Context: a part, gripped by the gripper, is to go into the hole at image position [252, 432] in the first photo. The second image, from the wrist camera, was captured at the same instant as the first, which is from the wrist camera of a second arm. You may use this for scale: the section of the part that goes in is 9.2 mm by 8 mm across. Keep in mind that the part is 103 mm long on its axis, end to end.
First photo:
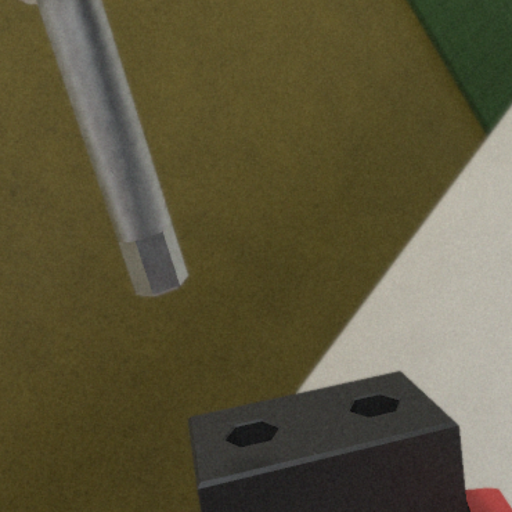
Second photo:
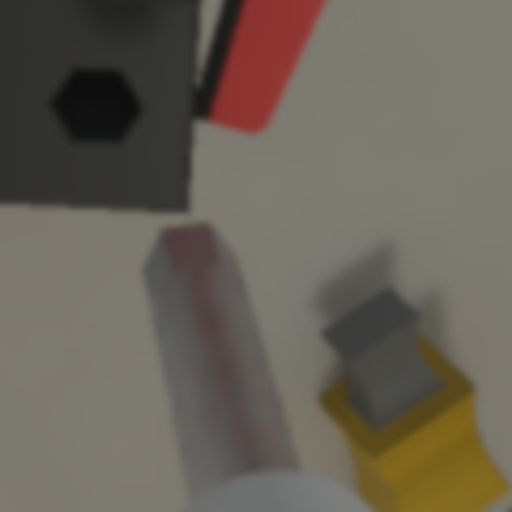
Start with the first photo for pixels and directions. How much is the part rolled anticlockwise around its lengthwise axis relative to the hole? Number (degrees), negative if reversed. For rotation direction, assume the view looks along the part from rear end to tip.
8
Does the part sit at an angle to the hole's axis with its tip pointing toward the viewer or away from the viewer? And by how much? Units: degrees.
Away, 3°
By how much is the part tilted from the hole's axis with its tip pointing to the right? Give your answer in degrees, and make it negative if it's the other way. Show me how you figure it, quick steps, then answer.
Tip at (163, 287)
30 mm back along its center line: (106, 114)
If it were straight, that would be at (132, 109)
The difference has a component of 25.8 px to the left
At about 6.42 px/mm, that's 25.8 / 6.42 = 4.0 mm
Its rear end leans asin(4.0 / 30) = 8° that way, so its tip points to the right
Answer: 8
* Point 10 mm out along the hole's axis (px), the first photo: (243, 379)
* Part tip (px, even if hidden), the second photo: (188, 259)
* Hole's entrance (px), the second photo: (96, 107)
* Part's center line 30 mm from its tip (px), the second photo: (229, 424)
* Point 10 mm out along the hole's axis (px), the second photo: (89, 148)
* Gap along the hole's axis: 28.2 mm
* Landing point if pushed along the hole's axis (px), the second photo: (194, 131)
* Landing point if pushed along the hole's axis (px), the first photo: (189, 440)
